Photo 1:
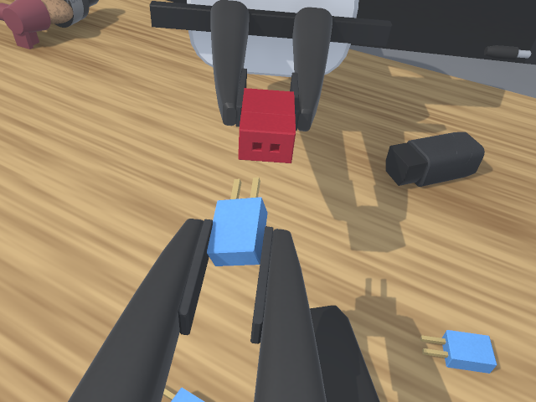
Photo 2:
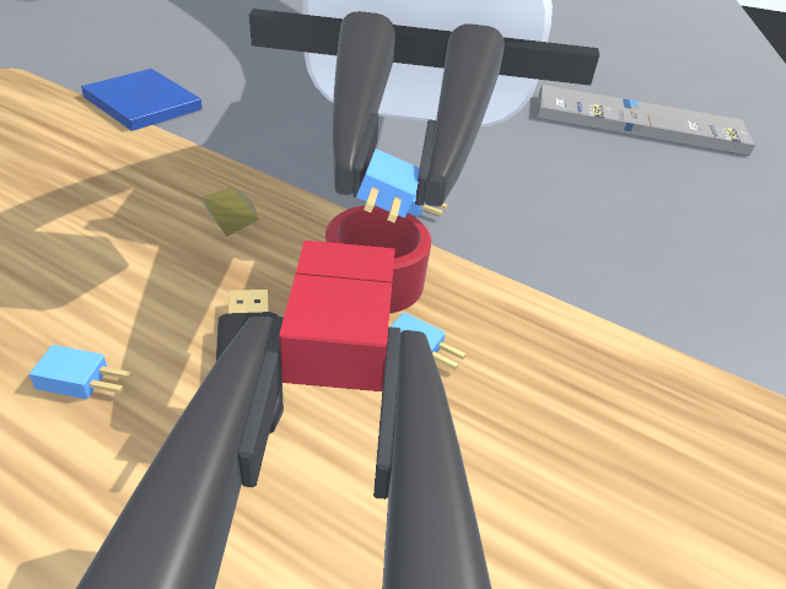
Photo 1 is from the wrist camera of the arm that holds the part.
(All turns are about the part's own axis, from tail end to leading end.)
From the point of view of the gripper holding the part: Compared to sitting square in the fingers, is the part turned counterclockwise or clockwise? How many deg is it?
Counterclockwise, 17 deg

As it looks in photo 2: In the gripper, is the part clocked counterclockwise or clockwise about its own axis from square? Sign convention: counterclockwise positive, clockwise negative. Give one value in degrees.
-17

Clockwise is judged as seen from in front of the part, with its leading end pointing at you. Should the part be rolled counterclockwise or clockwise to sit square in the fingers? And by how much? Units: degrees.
Counterclockwise, 17 deg

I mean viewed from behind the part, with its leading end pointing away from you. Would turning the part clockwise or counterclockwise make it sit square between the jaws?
Clockwise

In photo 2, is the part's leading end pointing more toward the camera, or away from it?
Toward

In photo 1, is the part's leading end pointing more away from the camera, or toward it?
Away
